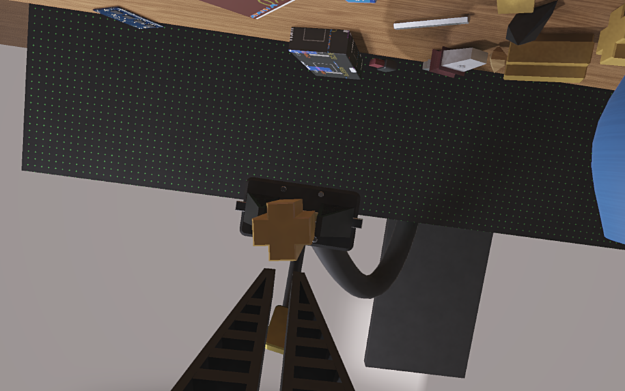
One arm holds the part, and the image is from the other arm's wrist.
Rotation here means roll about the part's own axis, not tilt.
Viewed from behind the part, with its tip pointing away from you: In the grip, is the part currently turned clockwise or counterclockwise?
Clockwise
